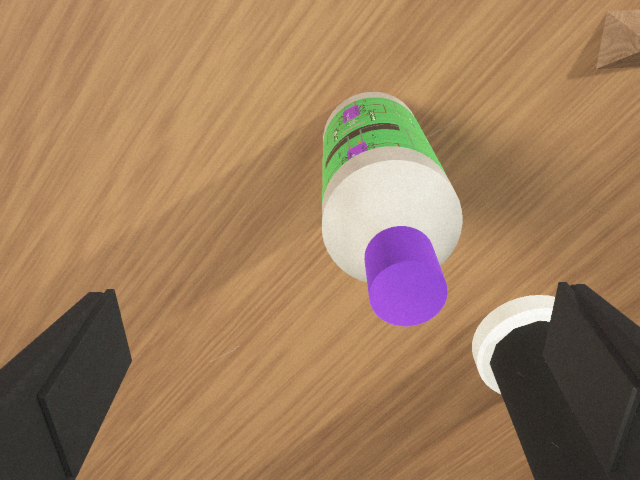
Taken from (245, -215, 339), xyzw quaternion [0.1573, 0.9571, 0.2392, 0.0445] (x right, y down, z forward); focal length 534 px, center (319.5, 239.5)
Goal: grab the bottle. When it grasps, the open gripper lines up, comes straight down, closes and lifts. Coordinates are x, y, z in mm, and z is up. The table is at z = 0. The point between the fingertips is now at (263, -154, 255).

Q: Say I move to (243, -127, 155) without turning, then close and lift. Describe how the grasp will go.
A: It slips out as the fingers close.
